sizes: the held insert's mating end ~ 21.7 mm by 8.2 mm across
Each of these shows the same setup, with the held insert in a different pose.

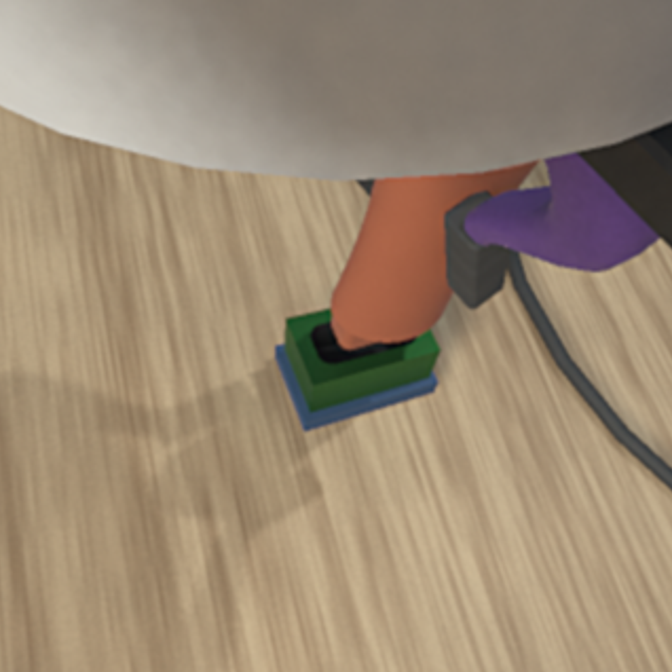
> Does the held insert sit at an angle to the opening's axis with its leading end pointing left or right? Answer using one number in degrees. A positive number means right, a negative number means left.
-5.8

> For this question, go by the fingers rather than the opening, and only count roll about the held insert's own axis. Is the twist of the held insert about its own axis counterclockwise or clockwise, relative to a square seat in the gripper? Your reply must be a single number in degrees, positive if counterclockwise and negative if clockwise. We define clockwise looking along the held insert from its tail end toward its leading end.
-12.9

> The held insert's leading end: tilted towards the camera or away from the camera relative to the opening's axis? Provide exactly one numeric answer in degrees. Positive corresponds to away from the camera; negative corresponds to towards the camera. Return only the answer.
4.4

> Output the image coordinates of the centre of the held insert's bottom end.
[379, 324]

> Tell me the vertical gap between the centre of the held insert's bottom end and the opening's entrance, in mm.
6.1 mm

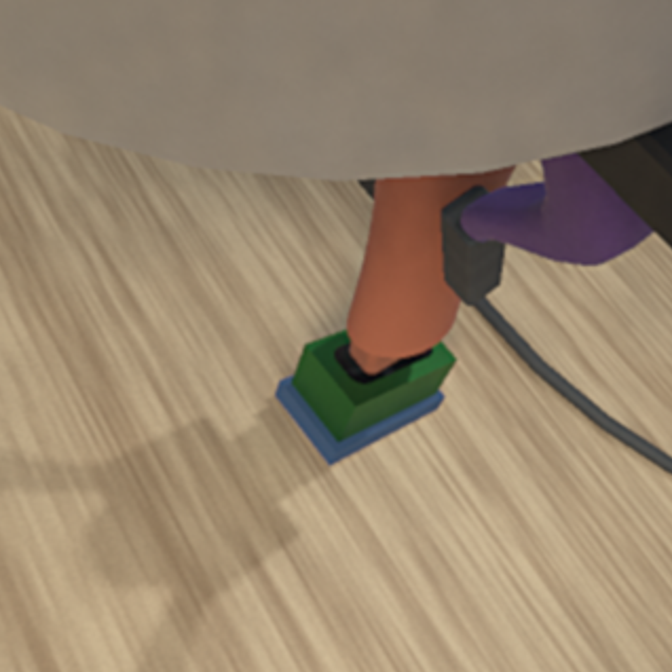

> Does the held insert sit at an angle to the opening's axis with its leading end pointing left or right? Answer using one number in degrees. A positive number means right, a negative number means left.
5.6

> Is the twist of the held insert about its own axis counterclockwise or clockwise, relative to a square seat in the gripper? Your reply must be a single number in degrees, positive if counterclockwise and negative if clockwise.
0.0

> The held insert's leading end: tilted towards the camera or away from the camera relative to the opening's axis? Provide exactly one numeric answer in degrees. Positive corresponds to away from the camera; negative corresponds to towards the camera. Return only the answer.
13.4

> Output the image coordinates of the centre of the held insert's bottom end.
[395, 341]

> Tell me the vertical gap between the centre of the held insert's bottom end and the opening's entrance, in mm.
2.8 mm

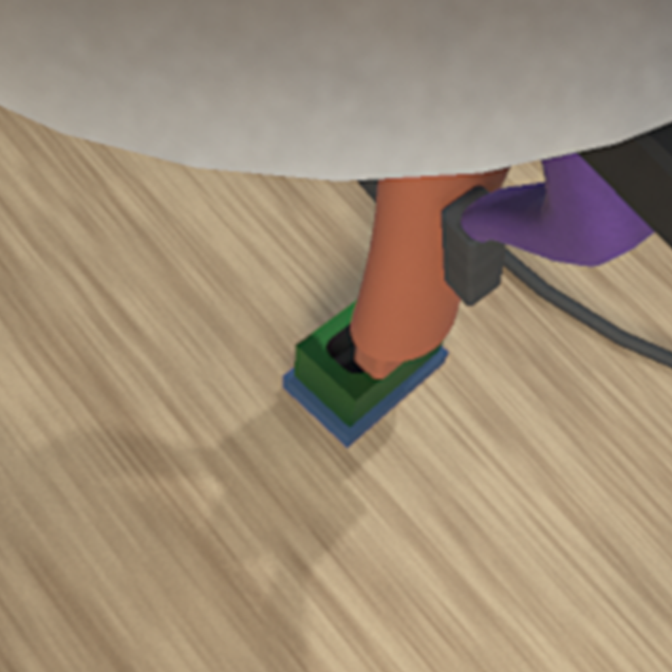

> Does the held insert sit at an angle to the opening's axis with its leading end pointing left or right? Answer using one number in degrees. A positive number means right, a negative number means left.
0.7

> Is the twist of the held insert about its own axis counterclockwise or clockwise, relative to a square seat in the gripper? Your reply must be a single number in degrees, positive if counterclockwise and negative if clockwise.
8.2

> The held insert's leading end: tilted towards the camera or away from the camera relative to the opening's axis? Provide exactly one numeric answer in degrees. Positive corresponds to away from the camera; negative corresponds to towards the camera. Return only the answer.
-0.4

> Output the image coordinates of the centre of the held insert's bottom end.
[398, 343]

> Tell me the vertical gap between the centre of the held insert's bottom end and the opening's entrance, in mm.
0.2 mm

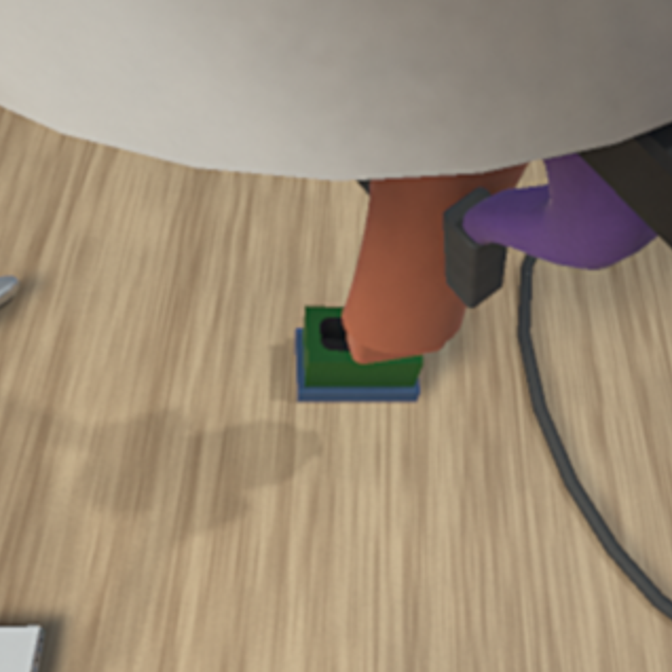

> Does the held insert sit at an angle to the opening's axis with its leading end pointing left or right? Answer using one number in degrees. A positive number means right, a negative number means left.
0.9

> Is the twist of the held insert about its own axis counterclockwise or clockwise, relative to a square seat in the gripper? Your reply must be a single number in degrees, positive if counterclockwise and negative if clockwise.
-21.9

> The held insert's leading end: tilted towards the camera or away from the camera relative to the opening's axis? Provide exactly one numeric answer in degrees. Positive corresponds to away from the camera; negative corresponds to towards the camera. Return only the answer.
1.2

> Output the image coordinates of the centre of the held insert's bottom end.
[396, 342]

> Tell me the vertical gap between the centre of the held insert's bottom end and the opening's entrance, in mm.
30.7 mm

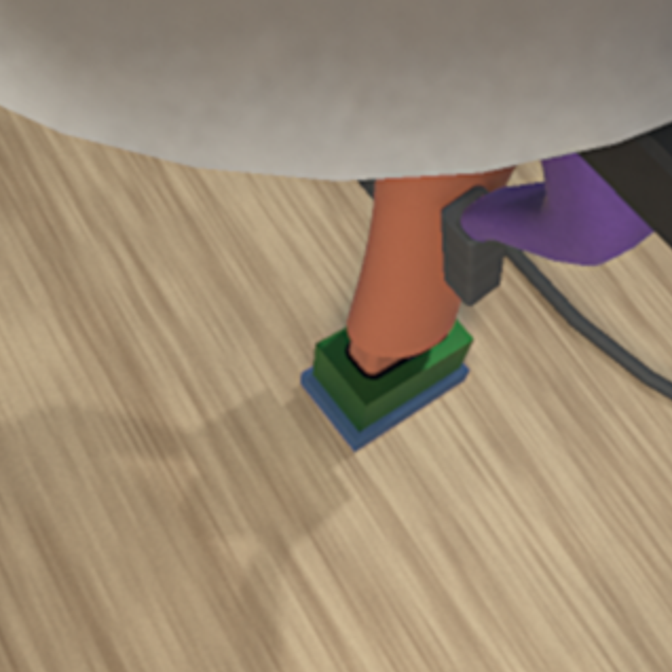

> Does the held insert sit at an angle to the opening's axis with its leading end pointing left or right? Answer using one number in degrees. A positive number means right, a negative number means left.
0.0

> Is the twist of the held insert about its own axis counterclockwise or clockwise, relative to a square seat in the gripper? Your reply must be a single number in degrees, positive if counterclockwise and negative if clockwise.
0.0

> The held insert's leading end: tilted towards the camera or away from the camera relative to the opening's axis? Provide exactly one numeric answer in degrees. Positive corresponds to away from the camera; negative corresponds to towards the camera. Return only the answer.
0.0

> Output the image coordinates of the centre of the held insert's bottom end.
[396, 341]

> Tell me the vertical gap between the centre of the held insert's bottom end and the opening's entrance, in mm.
0.1 mm

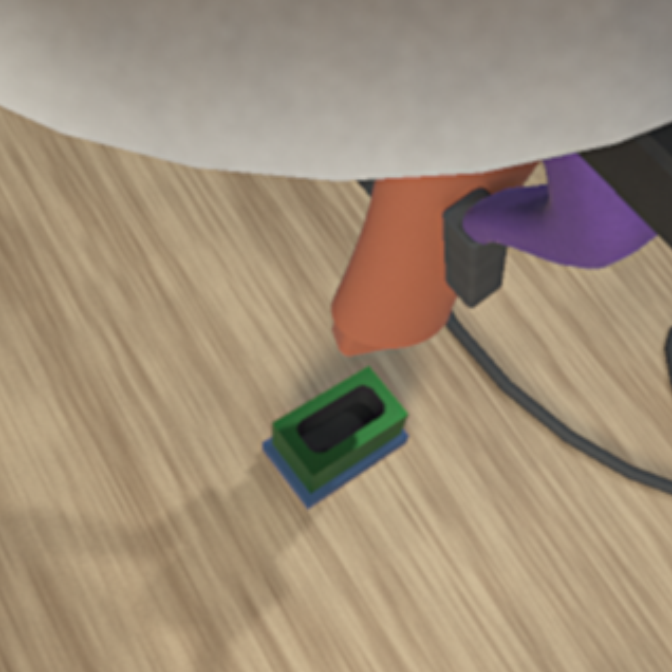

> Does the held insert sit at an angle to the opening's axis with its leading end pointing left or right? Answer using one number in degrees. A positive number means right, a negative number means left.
-5.4

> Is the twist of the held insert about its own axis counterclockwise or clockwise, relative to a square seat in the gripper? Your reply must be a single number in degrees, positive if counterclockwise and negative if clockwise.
-18.0

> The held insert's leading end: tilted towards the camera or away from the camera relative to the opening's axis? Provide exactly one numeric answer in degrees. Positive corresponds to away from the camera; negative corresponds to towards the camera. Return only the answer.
1.0

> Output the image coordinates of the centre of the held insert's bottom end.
[380, 334]

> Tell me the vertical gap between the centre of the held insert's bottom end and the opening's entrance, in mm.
36.8 mm
